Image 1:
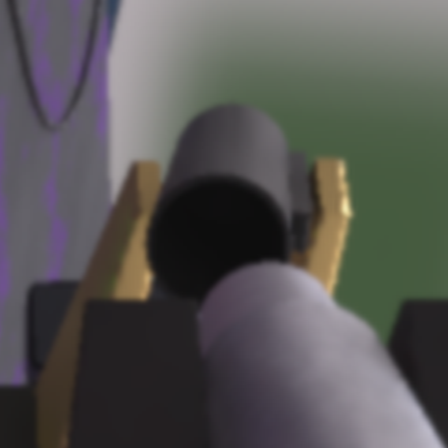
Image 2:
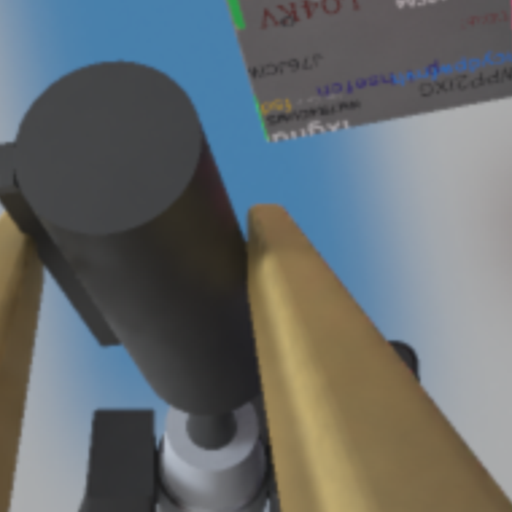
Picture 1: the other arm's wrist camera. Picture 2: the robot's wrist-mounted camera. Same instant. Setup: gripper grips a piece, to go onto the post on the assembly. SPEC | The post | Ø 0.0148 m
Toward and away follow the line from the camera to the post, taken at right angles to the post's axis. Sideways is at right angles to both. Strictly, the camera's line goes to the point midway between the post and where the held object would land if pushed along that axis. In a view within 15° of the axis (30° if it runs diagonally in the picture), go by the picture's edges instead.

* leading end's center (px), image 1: x=217, y=246
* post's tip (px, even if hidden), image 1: x=251, y=293
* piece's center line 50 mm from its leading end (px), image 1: x=229, y=169
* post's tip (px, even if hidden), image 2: x=211, y=399
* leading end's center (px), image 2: x=209, y=346
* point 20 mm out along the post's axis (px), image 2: x=210, y=339
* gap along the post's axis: 28 mm
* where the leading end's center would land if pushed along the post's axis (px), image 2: x=210, y=429
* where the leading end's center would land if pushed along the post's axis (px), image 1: x=250, y=332
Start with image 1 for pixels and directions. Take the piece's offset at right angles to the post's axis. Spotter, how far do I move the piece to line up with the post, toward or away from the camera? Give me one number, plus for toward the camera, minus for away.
+4 mm
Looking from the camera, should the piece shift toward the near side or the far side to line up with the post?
Near side
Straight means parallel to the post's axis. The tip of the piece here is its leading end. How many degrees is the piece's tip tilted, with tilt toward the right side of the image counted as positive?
-6°
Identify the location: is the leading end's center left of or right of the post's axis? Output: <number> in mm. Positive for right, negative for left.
-1
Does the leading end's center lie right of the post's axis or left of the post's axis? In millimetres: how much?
left, 1 mm
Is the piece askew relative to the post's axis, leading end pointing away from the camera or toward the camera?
toward
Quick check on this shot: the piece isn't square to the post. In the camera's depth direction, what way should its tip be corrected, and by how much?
Away from the camera, 9°
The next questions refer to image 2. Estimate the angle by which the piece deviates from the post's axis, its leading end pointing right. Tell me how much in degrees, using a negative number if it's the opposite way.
+9
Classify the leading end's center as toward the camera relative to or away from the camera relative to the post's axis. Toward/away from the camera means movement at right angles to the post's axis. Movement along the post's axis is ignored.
toward
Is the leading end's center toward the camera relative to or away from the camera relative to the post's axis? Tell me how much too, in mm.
toward, 4 mm
